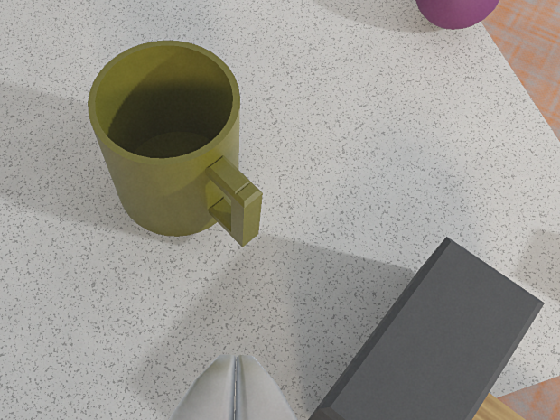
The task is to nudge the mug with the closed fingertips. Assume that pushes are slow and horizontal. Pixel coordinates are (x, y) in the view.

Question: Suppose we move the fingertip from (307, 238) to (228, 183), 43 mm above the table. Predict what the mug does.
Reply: It slides along with almost no turn.

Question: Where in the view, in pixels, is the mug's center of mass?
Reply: (180, 157)

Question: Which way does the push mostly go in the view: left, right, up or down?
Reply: left
